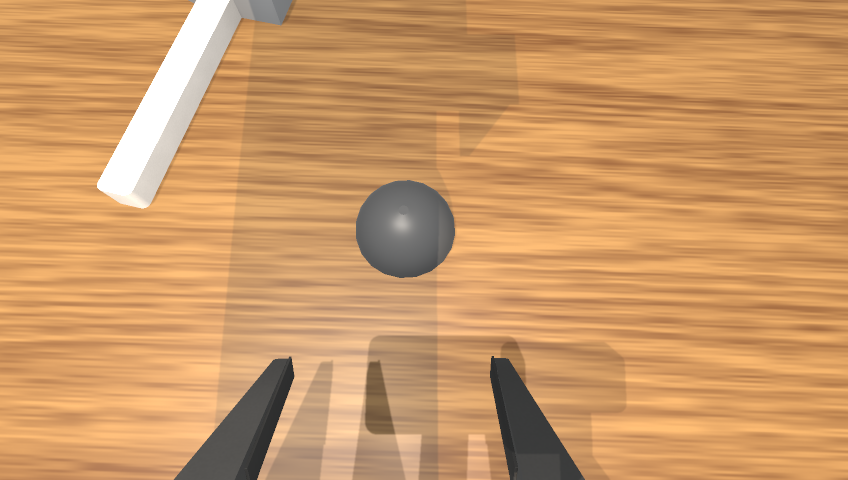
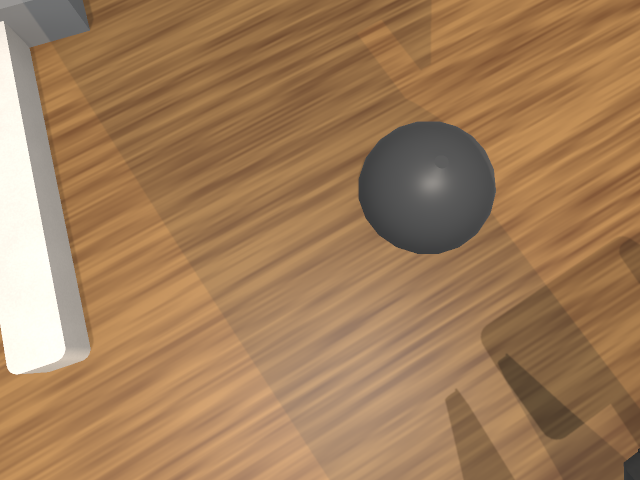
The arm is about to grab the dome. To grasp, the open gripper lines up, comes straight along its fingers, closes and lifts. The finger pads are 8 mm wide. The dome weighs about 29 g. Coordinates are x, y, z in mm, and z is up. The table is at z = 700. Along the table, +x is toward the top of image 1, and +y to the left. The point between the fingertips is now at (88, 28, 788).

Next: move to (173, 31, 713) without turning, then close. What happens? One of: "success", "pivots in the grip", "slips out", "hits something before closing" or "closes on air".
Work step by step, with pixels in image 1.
Open fingertips: (340, 215) and (458, 215)
Their height above the table: 13 mm
Way in: clear.
The fingers overlap it by 21 mm from their tips.
Width at the pads: 52 mm
Once gripped, the pads press on it about 20° from head-on.
Weight: about 29 g
Center of mass: (404, 223)
The pads can hold that.
Answer: success
